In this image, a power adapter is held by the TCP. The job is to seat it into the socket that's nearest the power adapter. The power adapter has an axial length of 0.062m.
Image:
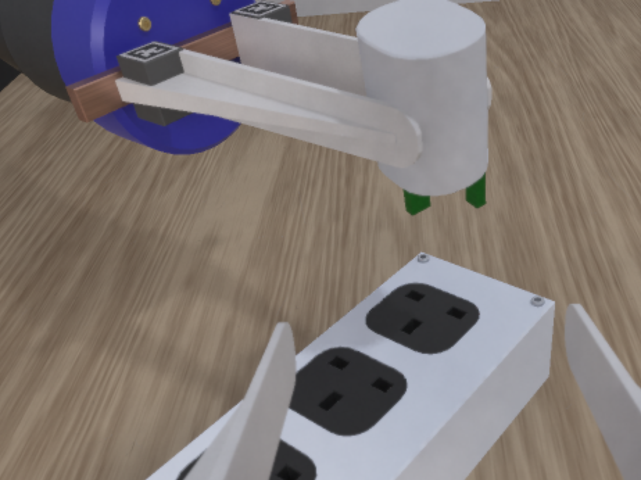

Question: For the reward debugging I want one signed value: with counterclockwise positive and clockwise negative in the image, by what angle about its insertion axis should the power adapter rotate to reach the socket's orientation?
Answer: 18.0°

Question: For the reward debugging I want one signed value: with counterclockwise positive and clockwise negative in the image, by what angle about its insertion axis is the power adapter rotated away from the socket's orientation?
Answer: -18.0°

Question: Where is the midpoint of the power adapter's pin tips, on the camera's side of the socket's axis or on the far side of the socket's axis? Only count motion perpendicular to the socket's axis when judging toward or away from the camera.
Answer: camera's side

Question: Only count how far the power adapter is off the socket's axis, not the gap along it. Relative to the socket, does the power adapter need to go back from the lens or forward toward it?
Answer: Back from the lens, 6.6 mm.

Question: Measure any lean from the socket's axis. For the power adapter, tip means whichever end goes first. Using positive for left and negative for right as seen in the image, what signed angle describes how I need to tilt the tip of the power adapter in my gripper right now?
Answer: 1.7°

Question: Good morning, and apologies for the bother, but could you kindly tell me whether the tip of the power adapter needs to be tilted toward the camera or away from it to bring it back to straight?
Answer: Toward
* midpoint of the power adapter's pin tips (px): [435, 200]
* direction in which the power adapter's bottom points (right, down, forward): [0.09, 0.66, 0.75]
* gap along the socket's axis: 58.6 mm
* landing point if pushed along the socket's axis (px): [442, 324]
